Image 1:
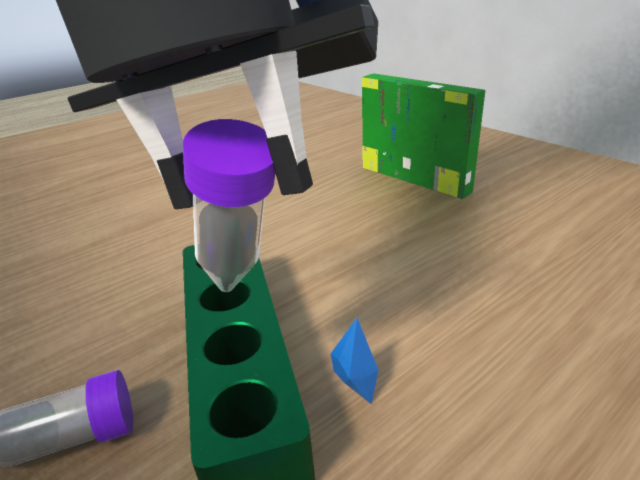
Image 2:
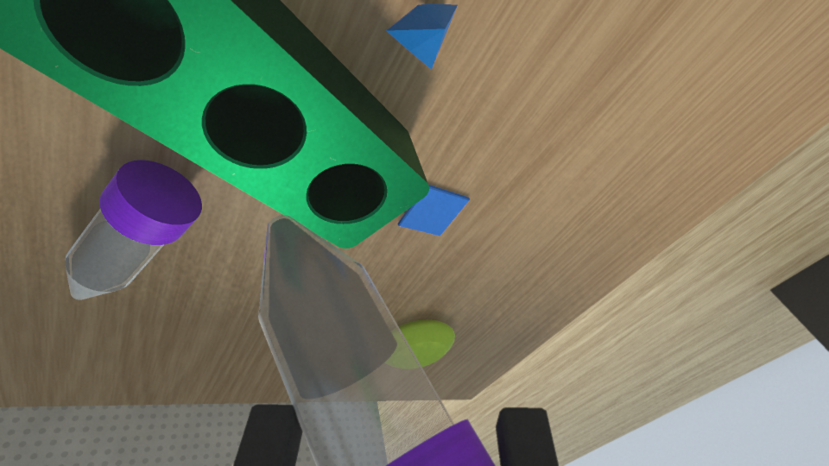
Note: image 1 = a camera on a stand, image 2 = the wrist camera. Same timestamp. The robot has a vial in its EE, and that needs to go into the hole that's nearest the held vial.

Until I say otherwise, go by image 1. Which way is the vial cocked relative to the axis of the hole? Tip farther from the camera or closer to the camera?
farther
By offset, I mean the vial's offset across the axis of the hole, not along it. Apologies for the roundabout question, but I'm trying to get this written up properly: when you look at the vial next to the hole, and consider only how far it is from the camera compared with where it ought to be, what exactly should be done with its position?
Move it farther from the camera
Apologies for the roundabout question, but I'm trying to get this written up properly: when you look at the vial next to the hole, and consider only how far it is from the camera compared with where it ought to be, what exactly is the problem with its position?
It's too close to the camera
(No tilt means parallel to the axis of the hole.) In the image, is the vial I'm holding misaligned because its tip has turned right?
No
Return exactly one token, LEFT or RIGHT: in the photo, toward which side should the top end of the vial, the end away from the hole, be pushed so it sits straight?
LEFT
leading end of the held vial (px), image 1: [226, 286]
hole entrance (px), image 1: [232, 342]
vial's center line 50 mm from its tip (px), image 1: [229, 203]
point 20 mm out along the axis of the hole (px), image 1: [225, 311]
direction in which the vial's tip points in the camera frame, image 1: [-0.17, 0.69, 0.71]
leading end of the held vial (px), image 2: [279, 223]
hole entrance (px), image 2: [256, 129]
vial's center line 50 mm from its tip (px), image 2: [367, 402]
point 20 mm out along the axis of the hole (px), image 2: [254, 170]
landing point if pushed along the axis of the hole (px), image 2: [277, 136]
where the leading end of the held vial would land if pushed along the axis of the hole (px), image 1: [239, 349]
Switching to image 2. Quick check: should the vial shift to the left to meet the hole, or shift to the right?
It should shift to the left.
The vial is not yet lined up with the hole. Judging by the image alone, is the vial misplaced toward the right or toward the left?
Toward the right
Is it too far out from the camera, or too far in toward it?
Too far out from the camera, 2 mm.
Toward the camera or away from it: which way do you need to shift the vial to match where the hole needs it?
Toward
